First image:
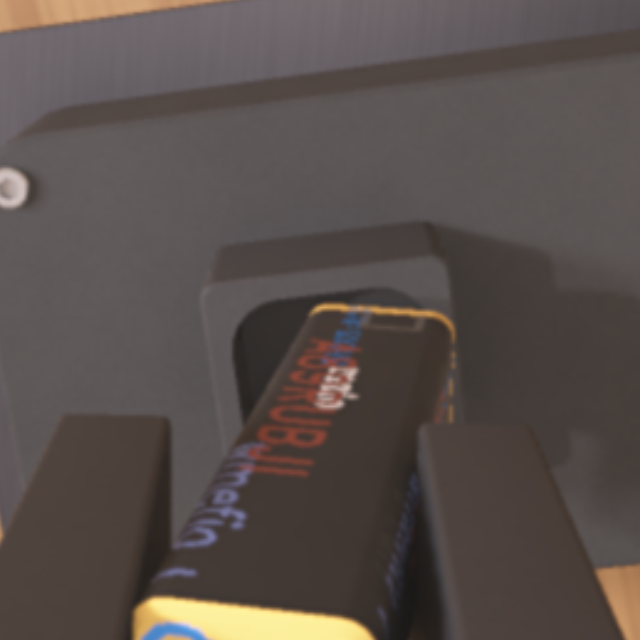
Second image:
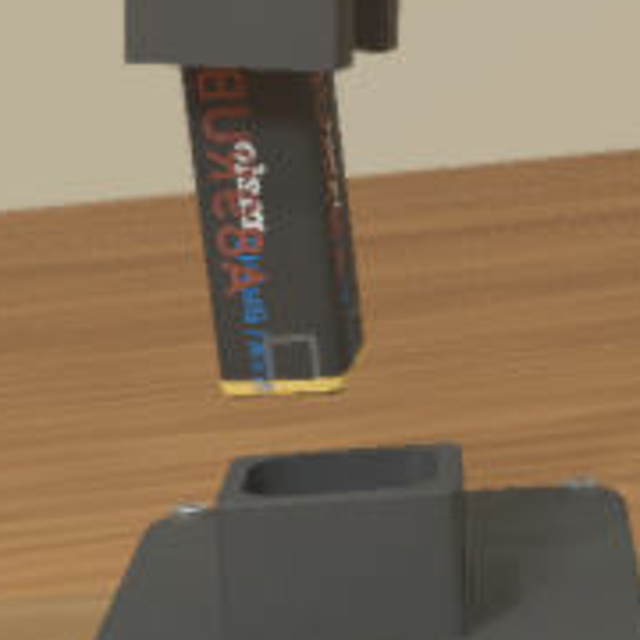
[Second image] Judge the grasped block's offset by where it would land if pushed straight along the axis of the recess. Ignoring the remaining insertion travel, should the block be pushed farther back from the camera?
No.

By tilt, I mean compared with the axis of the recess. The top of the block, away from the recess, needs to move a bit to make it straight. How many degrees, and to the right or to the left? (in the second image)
2° to the right

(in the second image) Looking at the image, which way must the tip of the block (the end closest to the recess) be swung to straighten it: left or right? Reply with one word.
left

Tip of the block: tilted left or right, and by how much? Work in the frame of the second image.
Right by 2°

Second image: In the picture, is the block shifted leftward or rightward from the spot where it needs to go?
It's shifted leftward.

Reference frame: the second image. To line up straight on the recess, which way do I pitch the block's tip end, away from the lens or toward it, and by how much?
Toward the lens, 9°

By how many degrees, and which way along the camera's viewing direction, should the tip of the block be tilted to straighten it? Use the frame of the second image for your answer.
9° toward the camera

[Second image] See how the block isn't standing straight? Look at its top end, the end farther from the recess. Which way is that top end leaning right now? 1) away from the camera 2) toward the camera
2

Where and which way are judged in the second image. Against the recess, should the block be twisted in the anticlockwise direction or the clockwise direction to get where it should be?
anticlockwise

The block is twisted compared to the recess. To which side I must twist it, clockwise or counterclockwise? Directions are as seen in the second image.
Counterclockwise

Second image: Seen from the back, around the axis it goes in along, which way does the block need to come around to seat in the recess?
Counterclockwise
